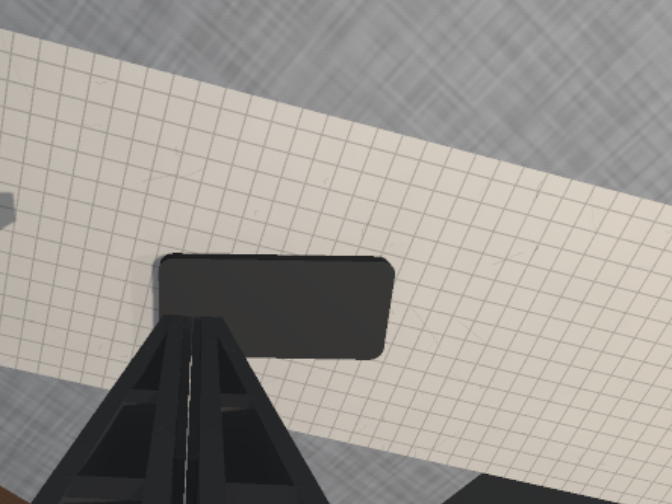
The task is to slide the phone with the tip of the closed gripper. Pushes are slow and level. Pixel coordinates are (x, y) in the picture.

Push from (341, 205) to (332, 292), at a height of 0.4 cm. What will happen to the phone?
It slides, and turns clockwise by about 20° (seen from above).
